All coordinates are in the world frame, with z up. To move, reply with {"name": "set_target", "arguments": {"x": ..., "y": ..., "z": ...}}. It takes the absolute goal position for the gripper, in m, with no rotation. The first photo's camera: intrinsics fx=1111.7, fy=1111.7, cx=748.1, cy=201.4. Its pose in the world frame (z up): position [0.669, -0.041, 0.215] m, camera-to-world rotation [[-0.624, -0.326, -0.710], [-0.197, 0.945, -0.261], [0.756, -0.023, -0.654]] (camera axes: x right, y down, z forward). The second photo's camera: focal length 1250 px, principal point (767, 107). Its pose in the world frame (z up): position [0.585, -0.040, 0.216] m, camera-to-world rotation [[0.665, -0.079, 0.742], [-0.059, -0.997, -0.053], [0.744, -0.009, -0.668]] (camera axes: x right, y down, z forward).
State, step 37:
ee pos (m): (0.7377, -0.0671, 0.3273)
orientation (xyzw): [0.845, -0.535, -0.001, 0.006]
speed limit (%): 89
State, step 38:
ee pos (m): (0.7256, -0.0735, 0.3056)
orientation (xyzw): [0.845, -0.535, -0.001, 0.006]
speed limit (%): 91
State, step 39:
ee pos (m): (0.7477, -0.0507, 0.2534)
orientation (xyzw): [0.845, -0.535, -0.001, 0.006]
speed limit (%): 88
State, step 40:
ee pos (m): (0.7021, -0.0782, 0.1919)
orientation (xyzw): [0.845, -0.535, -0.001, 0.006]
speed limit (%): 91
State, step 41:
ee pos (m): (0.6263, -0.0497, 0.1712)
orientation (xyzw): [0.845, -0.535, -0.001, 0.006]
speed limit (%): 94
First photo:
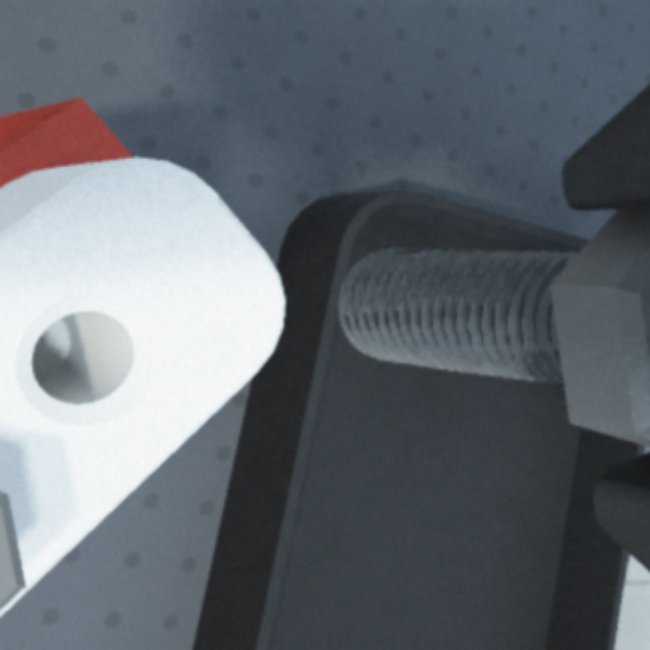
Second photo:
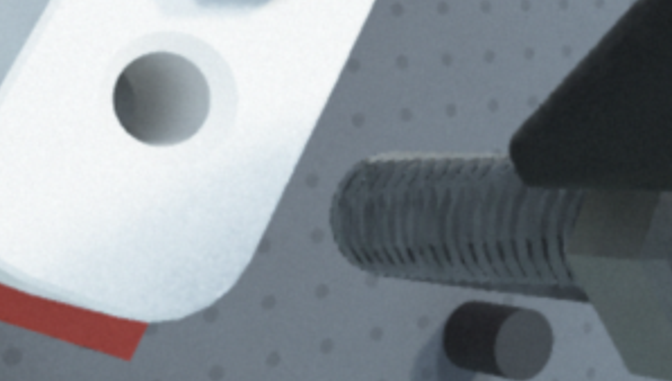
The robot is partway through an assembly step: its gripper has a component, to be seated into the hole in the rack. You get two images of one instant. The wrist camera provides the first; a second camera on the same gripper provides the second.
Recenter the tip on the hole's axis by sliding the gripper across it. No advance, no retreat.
{"name": "set_target", "arguments": {"x": 0.6299, "y": -0.0421, "z": 0.1712}}

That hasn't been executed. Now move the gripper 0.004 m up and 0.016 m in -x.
{"name": "set_target", "arguments": {"x": 0.6103, "y": -0.0497, "z": 0.1752}}

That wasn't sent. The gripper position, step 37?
(0.7377, -0.0671, 0.3273)
